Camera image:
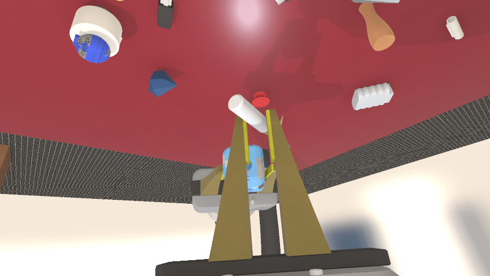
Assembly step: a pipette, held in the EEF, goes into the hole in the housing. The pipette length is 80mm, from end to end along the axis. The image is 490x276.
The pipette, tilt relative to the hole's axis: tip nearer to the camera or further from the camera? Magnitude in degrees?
further, 4°
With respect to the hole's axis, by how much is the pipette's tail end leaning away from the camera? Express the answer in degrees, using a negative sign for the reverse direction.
-4
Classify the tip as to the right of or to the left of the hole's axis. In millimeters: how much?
right, 32.7 mm
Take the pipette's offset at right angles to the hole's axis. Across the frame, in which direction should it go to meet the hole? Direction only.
left
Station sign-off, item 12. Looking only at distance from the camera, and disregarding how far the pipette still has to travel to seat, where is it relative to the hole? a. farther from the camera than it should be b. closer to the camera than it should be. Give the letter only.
a
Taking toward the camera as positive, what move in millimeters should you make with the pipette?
16.1 mm
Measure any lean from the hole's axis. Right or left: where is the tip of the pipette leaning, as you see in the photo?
right
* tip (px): (289, 146)
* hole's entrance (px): (245, 165)
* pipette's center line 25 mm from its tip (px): (277, 136)
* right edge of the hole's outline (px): (251, 165)
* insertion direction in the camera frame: [0.07, 0.37, 0.93]
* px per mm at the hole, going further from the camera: 1.3
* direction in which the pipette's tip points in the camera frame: [0.48, 0.29, 0.83]
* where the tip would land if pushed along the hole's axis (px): (289, 147)
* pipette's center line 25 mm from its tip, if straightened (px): (293, 133)
